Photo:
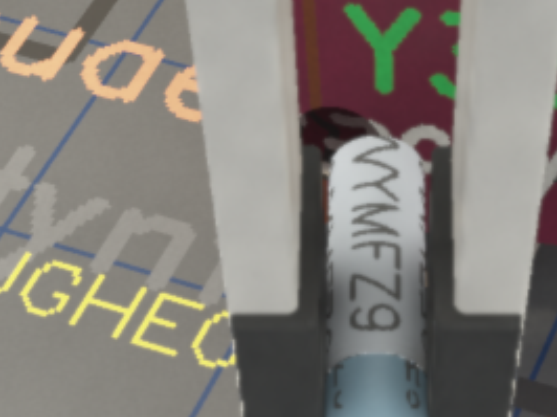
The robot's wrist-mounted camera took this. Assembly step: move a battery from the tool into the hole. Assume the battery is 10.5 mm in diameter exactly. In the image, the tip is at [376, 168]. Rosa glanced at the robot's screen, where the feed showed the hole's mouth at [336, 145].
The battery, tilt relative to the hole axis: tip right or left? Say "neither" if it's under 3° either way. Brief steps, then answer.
Tip at [376, 168]
30 mm back along its center line: [376, 390]
If it were straight, that would be at [332, 378]
The difference has a component of 45.8 px right
At about 9.73 px/mm, that's 45.8 / 9.73 = 4.7 mm
Its rear end leans asin(4.7 / 30) = 9° that way, so its tip points left
Answer: left
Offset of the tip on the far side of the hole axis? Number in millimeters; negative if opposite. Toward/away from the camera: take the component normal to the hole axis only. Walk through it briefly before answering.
Tip at [376, 168], hole at [336, 145]
Gap along the axis ≈ 8.8 mm
Pushed straight in, it lands at [388, 114]
Its miss has a component of 43.6 px toward the camera
Scale that way ≈ 6.78 px/mm
Offset = 43.6 / 6.78 = 6.4 mm
Answer: -6.4
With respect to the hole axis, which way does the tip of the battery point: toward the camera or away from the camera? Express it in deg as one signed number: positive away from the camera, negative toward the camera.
-1
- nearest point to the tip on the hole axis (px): [324, 199]
